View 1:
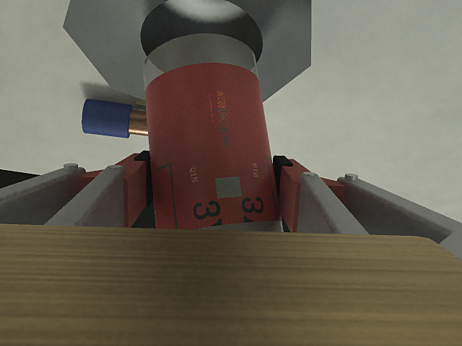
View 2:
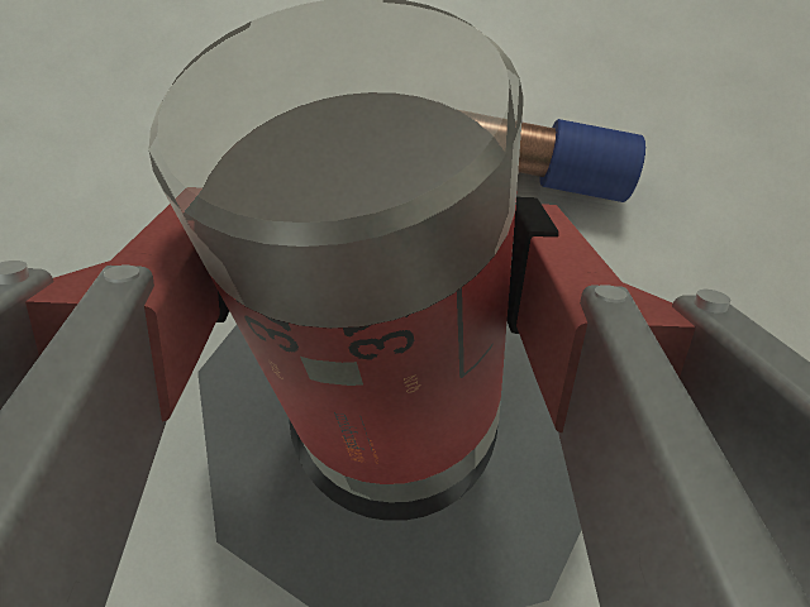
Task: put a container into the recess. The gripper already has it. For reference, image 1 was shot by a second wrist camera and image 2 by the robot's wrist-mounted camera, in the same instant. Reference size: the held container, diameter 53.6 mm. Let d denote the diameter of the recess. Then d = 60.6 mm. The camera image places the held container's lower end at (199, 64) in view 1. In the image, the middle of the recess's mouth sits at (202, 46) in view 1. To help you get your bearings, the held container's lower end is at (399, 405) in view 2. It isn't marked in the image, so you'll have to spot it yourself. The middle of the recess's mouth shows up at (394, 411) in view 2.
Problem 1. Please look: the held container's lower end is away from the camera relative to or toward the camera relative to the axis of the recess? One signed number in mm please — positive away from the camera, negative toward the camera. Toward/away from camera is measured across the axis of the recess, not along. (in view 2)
-2.0
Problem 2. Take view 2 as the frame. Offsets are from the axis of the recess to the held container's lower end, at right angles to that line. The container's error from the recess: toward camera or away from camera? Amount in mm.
Toward camera, 2.0 mm.
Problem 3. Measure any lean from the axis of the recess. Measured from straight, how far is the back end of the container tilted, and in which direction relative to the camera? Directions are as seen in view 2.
9°, away from the camera
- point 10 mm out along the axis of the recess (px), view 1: (201, 62)
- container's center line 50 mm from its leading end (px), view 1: (211, 164)
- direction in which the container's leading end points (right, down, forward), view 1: [-0.13, -0.97, 0.22]
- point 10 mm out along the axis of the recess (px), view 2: (396, 401)
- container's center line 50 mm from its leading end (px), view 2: (375, 297)
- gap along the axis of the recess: 13.3 mm
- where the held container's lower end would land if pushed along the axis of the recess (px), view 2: (396, 418)
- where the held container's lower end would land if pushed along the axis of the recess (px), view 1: (201, 43)
